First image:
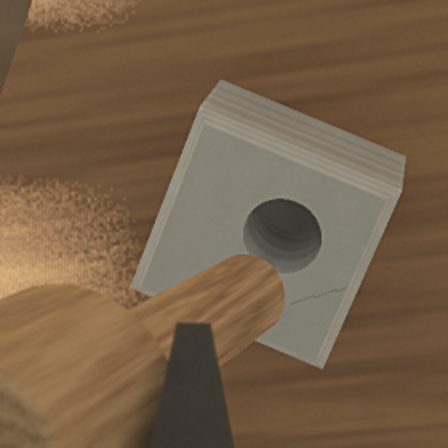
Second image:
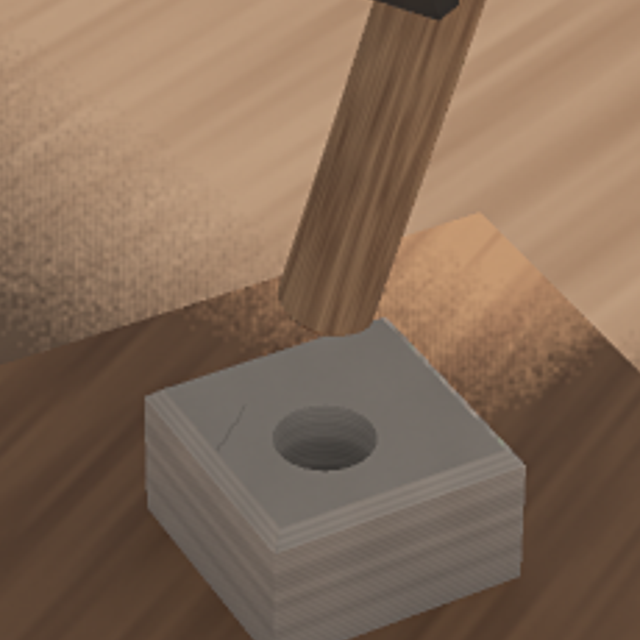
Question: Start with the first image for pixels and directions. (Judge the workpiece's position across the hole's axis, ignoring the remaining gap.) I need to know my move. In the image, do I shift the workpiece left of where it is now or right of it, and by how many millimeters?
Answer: Right of it, 1.3 mm

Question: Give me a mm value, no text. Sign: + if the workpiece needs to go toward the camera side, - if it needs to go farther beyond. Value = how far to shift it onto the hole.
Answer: 2.7

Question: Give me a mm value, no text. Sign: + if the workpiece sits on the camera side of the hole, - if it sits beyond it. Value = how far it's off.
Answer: -2.7

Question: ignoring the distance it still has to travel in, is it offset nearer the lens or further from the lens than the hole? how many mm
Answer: further from the lens, 2.7 mm

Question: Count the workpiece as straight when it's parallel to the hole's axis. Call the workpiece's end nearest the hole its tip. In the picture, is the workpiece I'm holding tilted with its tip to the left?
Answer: No

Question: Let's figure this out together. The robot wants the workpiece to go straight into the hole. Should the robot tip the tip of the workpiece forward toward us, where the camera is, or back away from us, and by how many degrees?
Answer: Forward toward us, 8 degrees.
